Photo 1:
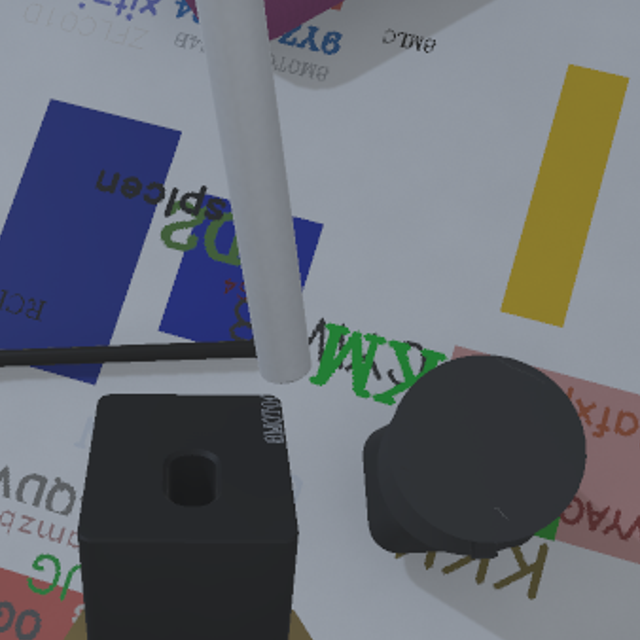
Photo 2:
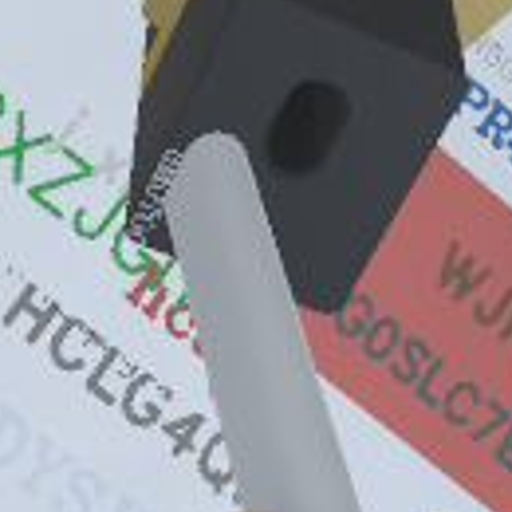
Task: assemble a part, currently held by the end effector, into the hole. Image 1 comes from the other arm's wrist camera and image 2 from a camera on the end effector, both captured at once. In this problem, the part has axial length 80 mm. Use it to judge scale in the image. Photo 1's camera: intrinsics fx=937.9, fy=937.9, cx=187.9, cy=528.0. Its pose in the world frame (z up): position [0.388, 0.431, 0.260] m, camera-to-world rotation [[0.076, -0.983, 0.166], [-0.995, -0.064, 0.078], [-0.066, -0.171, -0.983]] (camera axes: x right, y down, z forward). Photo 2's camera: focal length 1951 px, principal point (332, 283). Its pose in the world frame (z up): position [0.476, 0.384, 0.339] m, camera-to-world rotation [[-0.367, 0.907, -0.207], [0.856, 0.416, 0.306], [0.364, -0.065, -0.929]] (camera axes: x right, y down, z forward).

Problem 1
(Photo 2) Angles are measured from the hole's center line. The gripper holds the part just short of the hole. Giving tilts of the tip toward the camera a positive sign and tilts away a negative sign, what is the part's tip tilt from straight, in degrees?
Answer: +4°
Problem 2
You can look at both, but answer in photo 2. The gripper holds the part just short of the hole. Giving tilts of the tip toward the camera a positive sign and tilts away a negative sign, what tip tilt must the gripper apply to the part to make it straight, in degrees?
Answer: -4°
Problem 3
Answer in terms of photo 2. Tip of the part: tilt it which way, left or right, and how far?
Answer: 11° to the right
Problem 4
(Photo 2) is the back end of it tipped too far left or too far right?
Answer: right
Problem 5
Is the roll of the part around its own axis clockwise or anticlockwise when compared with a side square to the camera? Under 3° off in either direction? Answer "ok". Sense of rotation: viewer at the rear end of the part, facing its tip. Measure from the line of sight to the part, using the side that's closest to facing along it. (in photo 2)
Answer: Clockwise
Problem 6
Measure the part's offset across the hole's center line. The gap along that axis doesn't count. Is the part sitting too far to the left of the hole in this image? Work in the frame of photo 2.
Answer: Yes
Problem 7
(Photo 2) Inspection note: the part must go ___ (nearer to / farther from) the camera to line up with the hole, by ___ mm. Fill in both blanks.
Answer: Farther from, 3.8 mm
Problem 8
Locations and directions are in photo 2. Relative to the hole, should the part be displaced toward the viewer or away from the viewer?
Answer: Away from the viewer
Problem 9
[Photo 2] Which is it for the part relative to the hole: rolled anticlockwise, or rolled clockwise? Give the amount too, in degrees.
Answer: Anticlockwise, 1°
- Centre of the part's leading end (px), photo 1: (284, 361)
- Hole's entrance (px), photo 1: (192, 476)
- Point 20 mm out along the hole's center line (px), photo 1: (192, 342)
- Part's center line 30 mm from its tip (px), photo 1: (245, 110)
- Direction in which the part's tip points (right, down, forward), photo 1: [0.20, 0.76, 0.62]
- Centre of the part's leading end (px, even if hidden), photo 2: (203, 177)
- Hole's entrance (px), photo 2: (304, 130)
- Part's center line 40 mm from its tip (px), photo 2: (277, 433)
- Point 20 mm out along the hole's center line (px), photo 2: (307, 224)
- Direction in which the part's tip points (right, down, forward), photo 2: [-0.21, -0.60, 0.77]
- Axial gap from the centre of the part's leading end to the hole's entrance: 17.0 mm
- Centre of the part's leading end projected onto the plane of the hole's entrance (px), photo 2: (207, 99)
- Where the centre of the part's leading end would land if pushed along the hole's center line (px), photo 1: (276, 472)
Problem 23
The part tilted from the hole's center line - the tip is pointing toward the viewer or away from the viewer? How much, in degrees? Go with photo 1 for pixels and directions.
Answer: Away, 1°
